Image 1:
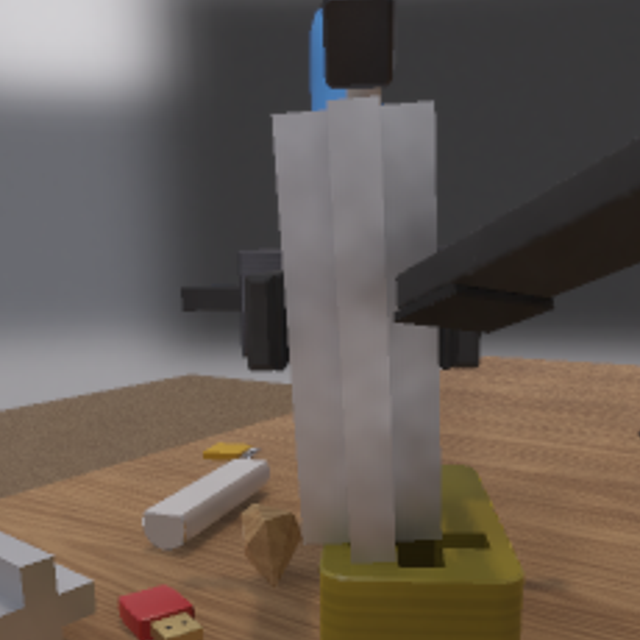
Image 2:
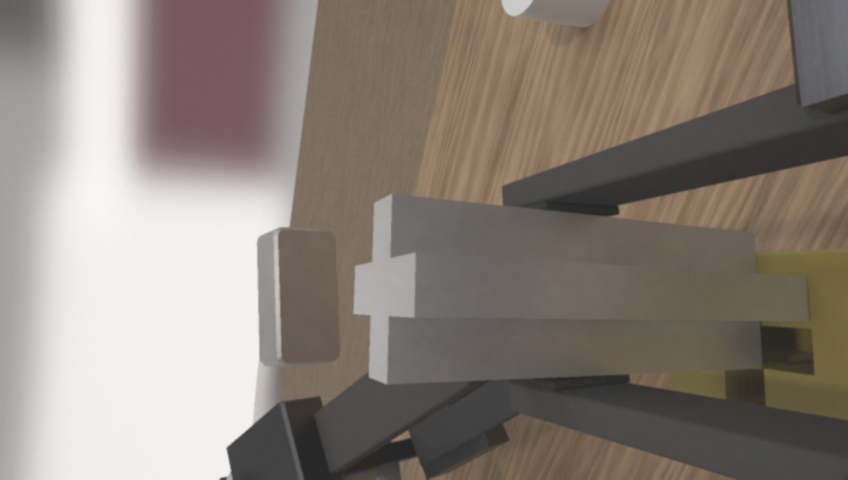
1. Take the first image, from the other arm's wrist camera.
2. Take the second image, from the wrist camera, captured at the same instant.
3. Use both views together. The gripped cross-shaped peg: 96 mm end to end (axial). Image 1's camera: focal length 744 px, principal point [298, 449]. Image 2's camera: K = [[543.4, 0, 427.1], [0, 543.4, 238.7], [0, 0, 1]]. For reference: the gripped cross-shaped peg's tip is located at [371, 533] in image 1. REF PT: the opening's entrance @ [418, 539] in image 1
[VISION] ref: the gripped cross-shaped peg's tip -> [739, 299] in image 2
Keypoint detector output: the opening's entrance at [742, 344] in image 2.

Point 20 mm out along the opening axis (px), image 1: [419, 461]
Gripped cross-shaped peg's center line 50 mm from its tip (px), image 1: [362, 331]
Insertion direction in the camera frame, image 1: [0.02, 0.97, 0.25]
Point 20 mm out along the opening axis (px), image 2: [688, 349]
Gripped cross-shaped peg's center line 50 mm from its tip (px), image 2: [582, 294]
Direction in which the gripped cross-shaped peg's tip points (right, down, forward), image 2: [0.91, 0.07, 0.40]
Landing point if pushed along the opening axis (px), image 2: [742, 299]
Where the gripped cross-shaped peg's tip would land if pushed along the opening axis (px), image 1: [371, 538]
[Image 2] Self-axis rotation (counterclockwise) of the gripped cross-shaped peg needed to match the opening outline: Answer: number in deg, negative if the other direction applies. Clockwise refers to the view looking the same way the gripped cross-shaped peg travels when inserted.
-2.0
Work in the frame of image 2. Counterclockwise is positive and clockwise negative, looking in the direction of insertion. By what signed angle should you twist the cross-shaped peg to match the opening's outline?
-2.0°
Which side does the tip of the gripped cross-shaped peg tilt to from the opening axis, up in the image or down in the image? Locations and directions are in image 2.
Down
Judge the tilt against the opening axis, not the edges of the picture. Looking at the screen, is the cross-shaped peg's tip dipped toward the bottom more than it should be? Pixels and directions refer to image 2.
Yes
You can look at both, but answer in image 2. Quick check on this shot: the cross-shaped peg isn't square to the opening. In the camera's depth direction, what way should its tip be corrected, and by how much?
Away from the camera, 1.7°
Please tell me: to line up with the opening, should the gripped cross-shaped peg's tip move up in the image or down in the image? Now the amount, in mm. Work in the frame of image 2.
Down, 11.3 mm
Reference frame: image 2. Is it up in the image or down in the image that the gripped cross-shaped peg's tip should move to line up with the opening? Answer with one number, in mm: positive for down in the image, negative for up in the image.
11.3
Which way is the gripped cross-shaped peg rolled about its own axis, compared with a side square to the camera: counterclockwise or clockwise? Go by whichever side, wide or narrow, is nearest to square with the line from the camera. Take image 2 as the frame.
Counterclockwise
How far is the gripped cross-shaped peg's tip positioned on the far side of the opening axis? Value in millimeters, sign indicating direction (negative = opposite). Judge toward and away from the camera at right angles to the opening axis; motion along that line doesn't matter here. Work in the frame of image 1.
0.3
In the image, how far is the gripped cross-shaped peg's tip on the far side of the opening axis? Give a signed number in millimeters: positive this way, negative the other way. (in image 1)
0.3
